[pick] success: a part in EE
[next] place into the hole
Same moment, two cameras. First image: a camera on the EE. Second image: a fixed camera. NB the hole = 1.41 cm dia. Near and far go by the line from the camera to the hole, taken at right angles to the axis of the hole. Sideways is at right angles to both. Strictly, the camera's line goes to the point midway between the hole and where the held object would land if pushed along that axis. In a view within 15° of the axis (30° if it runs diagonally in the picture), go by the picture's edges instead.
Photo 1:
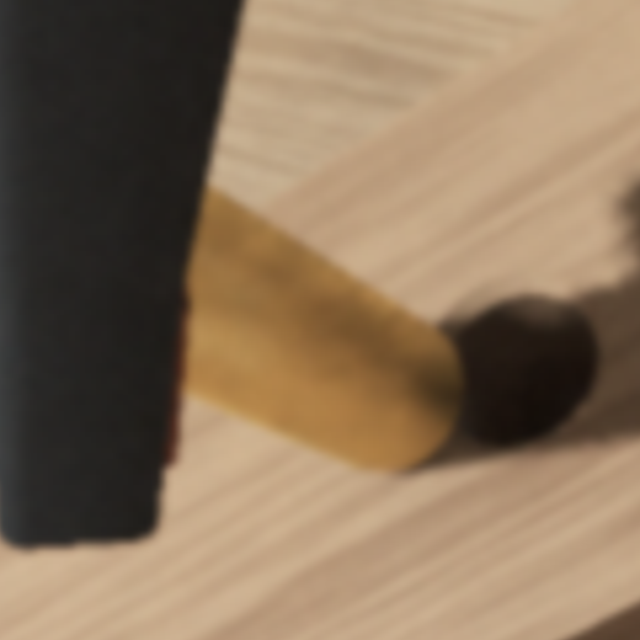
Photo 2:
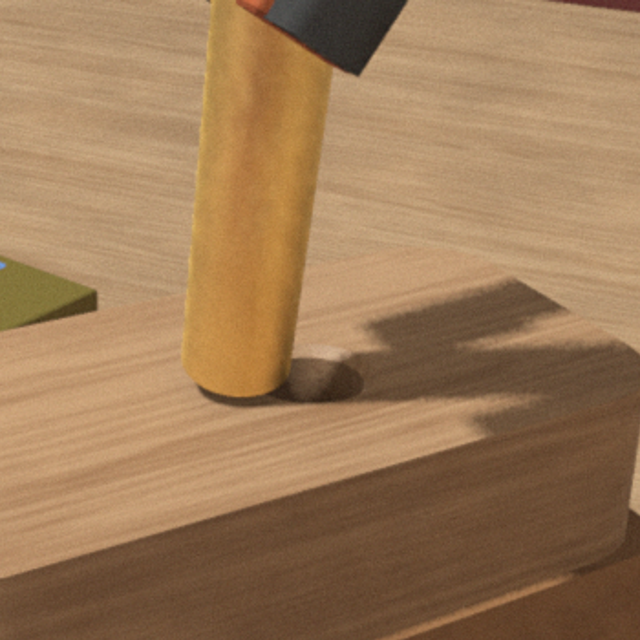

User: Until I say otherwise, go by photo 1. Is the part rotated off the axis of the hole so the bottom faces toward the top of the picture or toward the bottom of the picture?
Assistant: Up
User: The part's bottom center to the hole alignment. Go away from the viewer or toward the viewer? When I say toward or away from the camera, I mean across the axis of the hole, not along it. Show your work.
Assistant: Photo 1: bottom at (384, 392), hole at (511, 362)
Photo 2: bottom at (236, 360), hole at (310, 372)
Let g be the gap along the axis, d the offset away from photo 1's camera, and s the offset downward in photo 1
s ≈ 9.0 mm
In photo 1 it looks 5.2 mm out along the axis: 0.57 g + 0.82 d - 0.04 s = 5.2
In photo 2 it looks 1.2 mm out along the axis: 0.89 g + 0.3 d - 0.34 s = 1.2
Solving: g = 3.3 mm, d = 4.5 mm
=> Toward
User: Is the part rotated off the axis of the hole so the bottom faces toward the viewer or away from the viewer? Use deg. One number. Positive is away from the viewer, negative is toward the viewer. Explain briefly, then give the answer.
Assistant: If it were straight, the part would be seen about 37° from end-on
It's seen about 25° from end-on
Its top leans 37 - 25 = 12° toward the viewer, so its bottom points away from the viewer
=> 12
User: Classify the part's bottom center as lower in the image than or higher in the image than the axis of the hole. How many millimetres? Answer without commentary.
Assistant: Lower, 9.0 mm
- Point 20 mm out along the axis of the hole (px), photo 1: (406, 252)
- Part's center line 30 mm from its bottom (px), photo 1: (225, 307)
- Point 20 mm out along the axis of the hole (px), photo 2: (314, 226)
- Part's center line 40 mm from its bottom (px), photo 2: (268, 77)
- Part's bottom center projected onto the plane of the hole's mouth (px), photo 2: (236, 384)
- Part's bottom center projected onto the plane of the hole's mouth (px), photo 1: (401, 408)
